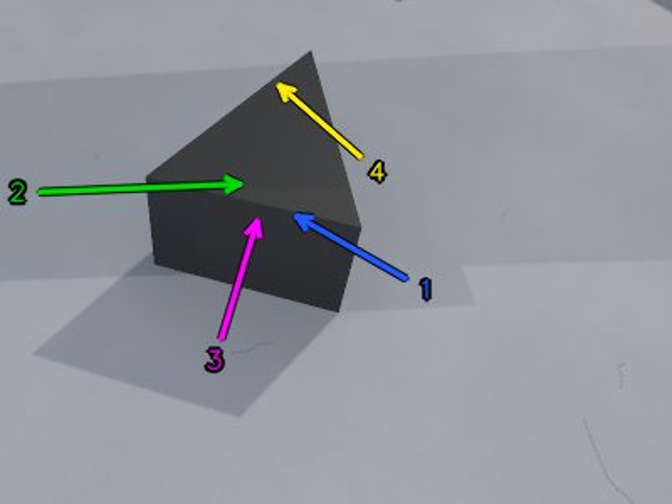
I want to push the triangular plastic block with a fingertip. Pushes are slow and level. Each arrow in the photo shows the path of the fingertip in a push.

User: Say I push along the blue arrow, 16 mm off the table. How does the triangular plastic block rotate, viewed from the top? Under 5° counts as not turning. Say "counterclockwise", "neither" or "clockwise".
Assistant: clockwise
